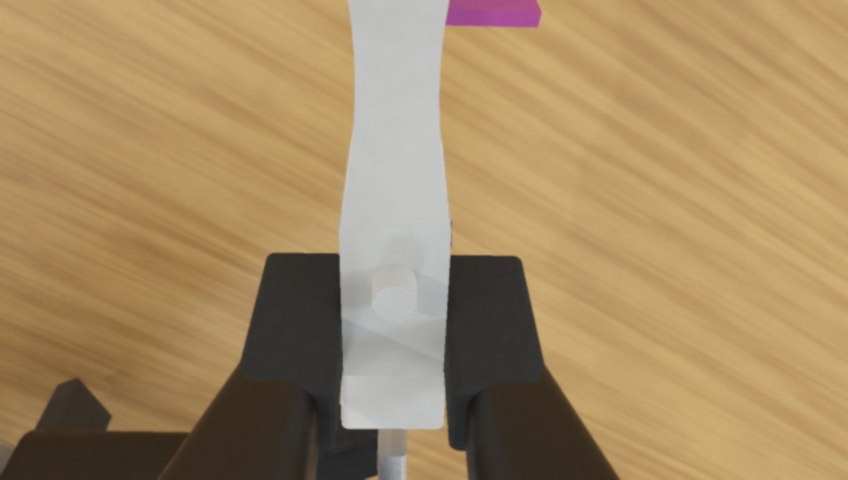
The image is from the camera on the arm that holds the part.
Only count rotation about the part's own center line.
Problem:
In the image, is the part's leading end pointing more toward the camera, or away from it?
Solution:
Away
